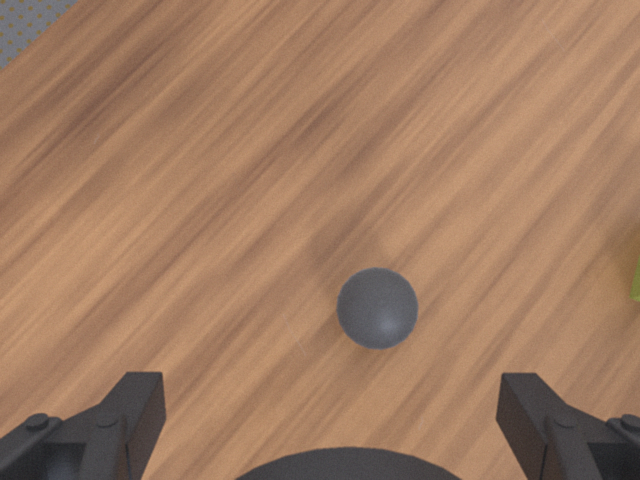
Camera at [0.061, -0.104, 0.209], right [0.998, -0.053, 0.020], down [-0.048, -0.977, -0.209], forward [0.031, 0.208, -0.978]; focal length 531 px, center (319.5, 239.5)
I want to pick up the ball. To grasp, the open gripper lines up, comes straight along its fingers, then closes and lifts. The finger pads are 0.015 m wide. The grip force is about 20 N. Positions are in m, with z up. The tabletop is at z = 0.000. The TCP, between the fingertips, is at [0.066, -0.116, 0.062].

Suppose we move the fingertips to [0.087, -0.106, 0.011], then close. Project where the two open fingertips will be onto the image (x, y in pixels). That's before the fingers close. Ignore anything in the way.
[259, 355] and [502, 356]

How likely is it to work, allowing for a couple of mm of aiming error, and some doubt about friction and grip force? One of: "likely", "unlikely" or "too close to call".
unlikely

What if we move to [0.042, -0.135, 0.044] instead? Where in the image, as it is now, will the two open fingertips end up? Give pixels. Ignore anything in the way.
[95, 466] and [400, 466]

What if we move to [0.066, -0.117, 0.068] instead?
[159, 404] and [506, 405]

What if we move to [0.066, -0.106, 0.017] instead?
[199, 357] and [450, 358]

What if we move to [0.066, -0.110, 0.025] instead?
[194, 371] and [458, 372]

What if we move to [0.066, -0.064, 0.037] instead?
[186, 229] and [452, 231]

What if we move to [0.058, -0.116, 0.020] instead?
[171, 388] and [430, 388]
